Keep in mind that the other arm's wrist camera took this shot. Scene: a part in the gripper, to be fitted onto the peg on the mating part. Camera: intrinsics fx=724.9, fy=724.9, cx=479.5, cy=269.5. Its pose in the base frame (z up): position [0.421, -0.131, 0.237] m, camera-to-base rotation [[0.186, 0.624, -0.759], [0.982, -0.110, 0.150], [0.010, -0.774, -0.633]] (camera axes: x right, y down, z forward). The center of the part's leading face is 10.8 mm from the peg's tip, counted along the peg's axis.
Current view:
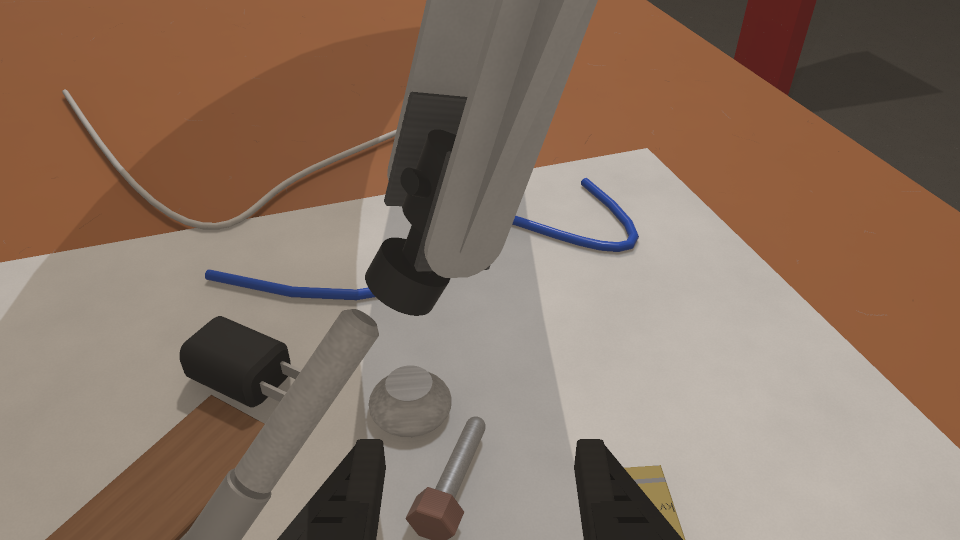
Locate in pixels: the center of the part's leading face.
[399, 291]

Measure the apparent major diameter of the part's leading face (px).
75 px

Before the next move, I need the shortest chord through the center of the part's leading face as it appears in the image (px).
37 px

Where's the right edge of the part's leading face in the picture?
[431, 310]

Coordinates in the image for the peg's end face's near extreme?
[361, 321]

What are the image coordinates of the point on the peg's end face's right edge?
[376, 325]

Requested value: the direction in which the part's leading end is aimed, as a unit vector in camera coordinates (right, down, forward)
[-0.49, 0.76, 0.42]

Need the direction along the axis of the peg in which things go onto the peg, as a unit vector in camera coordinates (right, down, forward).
[-0.57, 0.81, 0.14]

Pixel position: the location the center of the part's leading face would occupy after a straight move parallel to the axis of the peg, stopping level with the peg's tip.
[377, 322]

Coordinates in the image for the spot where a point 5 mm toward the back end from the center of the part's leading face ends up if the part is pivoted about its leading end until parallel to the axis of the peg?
[409, 276]

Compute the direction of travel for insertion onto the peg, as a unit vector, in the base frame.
[0.29, -0.63, -0.72]

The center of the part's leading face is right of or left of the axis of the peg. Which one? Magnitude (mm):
Right, 3.6 mm

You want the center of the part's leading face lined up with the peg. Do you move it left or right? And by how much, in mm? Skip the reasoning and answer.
Left, 3.6 mm

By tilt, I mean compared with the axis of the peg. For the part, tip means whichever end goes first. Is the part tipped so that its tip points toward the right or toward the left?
Its tip points toward the right.

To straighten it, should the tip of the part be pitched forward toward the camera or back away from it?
The tip should be pitched forward toward the camera.

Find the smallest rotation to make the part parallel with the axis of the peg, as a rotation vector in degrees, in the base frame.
[-11, -12, 6]

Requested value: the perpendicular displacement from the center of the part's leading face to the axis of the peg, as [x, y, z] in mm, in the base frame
[0.7, -3.2, 3.1]

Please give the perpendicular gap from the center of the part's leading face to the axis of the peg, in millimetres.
4.5 mm
